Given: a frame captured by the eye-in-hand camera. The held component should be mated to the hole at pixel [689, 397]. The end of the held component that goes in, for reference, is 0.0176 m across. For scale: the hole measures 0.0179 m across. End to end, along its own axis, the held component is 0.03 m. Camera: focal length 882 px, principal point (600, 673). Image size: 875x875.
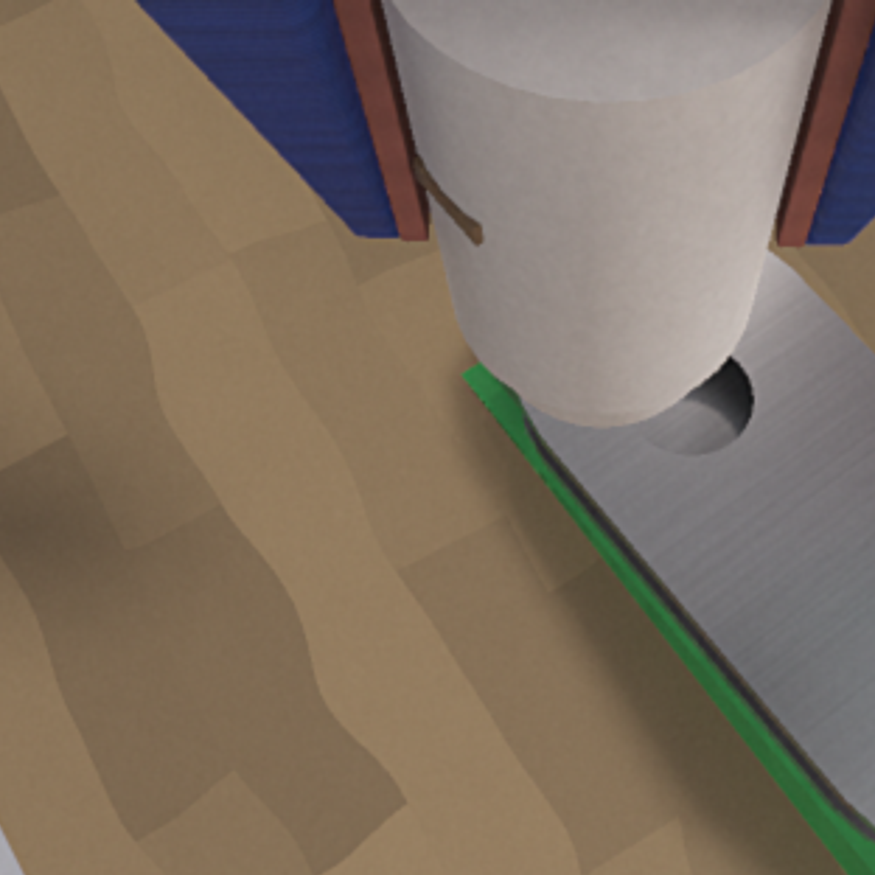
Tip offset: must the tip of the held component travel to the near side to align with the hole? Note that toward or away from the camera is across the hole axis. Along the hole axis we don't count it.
No
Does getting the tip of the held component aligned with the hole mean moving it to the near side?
No
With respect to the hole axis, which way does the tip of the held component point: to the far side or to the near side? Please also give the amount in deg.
0°
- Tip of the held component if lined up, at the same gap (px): (748, 80)
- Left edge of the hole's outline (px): (625, 390)
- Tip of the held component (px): (601, 332)
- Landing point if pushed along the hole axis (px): (598, 565)
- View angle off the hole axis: 33°
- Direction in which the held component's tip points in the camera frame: [-0.01, 0.26, 0.97]
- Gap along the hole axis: 48 mm
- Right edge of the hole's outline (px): (753, 404)
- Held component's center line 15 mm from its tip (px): (603, 179)
